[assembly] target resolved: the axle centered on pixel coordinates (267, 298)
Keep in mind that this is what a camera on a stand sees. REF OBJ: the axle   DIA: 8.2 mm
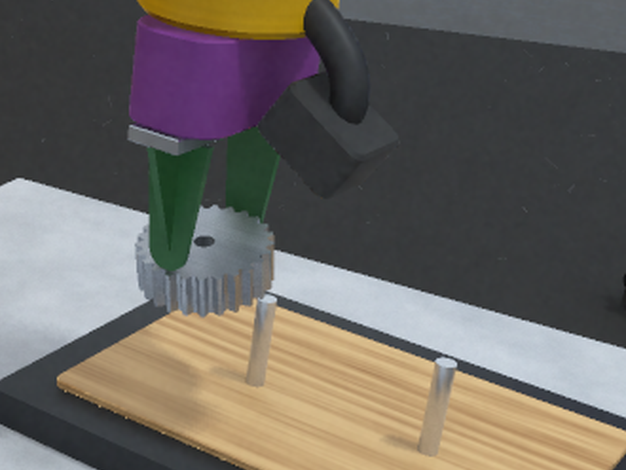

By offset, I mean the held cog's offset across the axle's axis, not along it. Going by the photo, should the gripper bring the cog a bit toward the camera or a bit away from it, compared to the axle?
A bit away from the camera, 14 mm.
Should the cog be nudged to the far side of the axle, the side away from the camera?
Yes
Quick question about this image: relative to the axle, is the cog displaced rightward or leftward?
It's displaced leftward.
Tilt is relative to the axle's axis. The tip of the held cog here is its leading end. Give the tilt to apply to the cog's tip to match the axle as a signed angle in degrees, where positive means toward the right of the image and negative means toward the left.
-7°
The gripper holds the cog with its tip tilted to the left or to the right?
The tip is tilted to the right.
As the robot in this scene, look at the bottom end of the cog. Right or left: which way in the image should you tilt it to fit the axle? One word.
left
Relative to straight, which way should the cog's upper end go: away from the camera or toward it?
Its upper end should go away from the camera.
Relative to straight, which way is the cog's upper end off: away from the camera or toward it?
Its upper end is off toward the camera.
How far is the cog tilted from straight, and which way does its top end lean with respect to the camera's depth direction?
11 degrees, top end toward the camera
